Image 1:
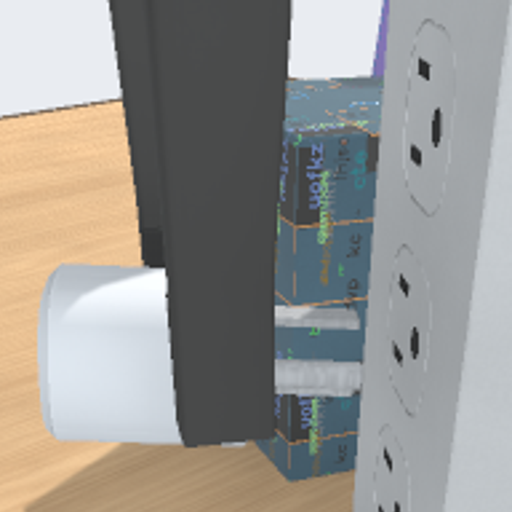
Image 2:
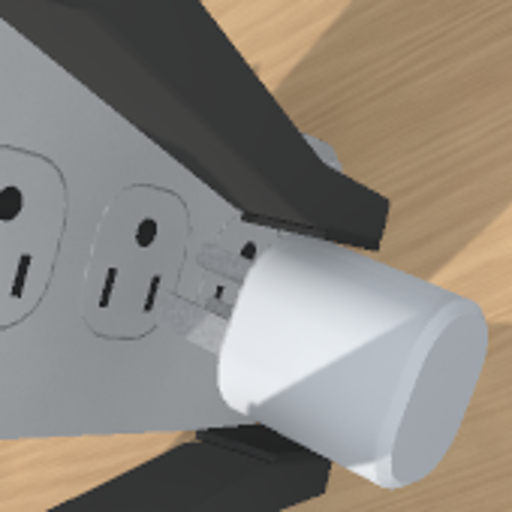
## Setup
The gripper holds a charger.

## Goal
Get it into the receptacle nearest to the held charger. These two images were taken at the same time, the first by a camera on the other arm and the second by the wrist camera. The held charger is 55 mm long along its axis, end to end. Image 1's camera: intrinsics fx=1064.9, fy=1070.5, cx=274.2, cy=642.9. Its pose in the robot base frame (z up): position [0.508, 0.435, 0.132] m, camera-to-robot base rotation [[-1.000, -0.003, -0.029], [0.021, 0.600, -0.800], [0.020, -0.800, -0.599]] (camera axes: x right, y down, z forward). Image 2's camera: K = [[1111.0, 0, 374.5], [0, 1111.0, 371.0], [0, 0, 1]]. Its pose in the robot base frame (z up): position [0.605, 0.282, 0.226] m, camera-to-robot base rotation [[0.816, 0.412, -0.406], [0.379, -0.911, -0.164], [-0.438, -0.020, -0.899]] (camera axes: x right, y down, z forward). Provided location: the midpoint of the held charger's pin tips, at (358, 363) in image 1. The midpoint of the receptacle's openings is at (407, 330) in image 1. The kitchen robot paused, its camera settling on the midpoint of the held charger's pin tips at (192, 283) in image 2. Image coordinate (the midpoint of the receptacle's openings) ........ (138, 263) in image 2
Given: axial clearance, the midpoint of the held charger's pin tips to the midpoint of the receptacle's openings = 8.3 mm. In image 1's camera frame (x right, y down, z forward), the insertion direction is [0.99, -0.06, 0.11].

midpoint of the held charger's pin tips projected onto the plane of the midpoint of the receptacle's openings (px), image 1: (403, 362)
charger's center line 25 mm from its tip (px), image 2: (297, 332)
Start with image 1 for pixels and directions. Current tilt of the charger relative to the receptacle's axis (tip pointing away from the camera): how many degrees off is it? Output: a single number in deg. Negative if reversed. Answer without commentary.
-3
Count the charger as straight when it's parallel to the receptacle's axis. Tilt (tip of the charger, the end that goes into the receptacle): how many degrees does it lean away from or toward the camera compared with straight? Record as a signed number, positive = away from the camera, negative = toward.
-3°
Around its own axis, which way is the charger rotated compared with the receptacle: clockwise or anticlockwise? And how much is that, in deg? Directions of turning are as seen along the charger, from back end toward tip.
1° anticlockwise
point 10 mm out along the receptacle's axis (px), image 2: (180, 278)
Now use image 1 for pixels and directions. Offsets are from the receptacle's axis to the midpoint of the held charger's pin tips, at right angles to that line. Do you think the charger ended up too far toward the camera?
No
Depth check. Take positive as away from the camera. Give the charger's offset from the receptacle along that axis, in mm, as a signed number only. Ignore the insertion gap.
+2.9
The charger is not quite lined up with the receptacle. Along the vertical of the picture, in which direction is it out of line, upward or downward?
Downward
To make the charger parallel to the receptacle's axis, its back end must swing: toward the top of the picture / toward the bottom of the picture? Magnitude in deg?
4° down
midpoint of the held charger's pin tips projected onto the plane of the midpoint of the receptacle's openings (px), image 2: (157, 270)
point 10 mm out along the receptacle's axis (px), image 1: (351, 332)
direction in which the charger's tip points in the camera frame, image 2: [-0.81, -0.38, 0.45]
